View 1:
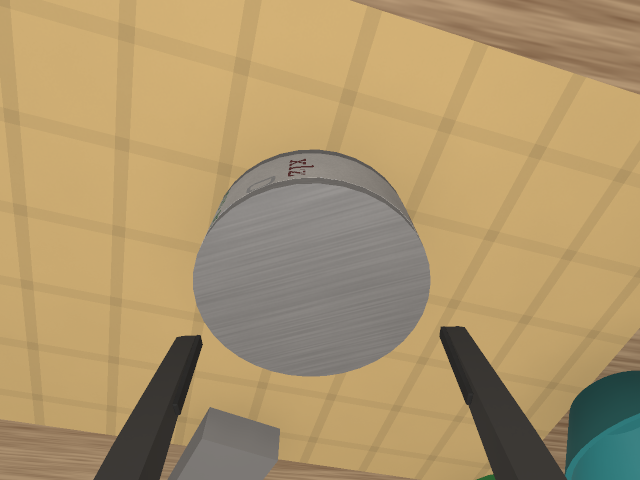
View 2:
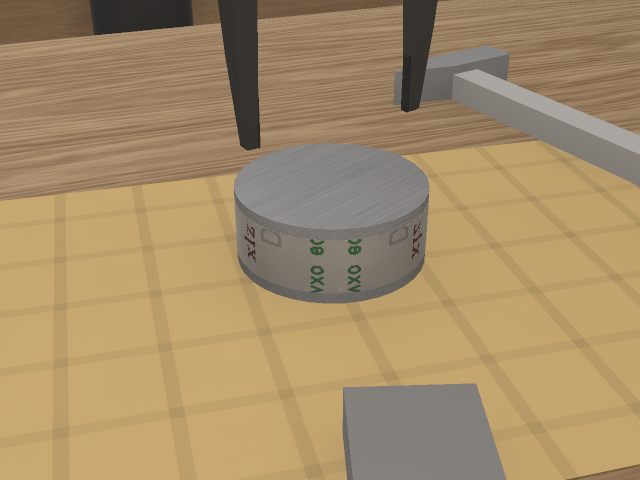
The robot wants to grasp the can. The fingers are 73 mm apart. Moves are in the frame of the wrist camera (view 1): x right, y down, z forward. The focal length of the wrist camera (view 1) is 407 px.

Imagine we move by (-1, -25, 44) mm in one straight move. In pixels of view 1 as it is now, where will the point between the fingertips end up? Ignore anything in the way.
(318, 249)

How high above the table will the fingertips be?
8 mm

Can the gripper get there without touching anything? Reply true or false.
false
